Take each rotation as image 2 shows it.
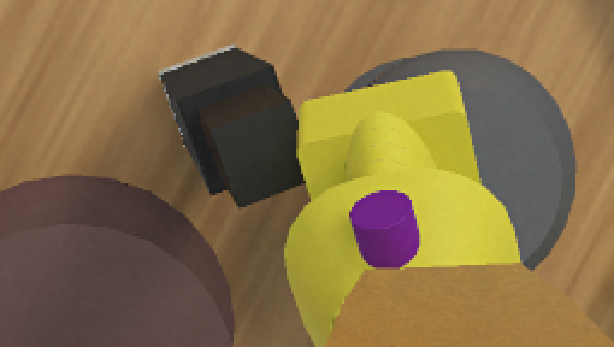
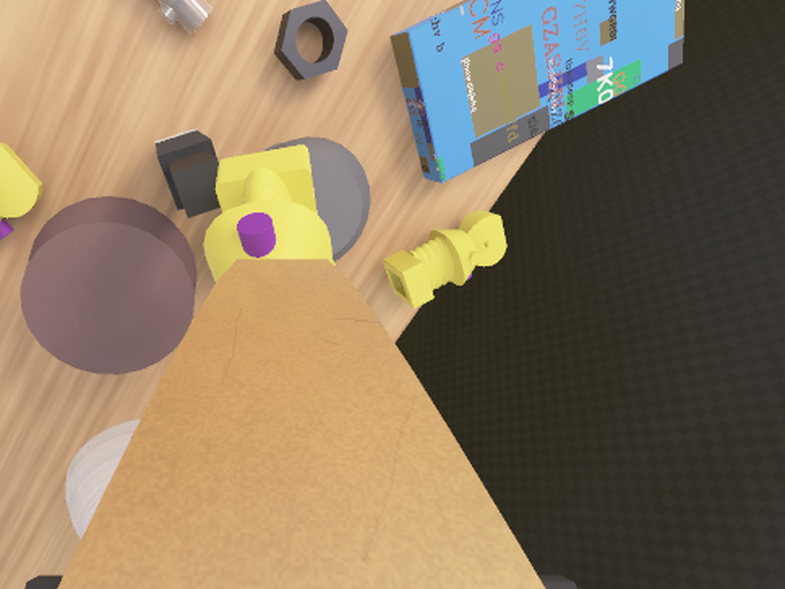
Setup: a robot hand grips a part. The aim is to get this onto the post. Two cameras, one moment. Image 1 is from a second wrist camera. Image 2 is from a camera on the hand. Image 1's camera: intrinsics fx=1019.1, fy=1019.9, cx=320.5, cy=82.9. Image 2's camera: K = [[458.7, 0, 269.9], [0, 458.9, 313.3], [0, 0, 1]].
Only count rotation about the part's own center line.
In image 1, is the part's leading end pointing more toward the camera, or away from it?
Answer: away
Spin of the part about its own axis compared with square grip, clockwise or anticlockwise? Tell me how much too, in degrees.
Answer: anticlockwise, 11°
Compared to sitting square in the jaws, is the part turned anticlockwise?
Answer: yes
